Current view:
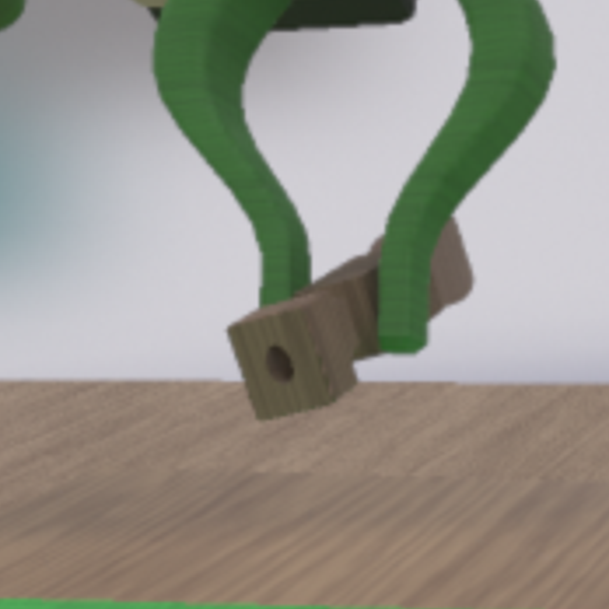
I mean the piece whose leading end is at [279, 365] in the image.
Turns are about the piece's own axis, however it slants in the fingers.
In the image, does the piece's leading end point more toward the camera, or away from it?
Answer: Toward
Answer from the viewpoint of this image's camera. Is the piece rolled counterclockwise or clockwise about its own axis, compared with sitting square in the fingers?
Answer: Counterclockwise
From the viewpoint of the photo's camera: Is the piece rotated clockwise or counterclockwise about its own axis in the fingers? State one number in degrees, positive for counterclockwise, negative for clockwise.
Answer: 13
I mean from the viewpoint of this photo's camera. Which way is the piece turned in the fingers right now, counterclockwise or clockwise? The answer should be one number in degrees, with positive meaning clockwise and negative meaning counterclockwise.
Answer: -13
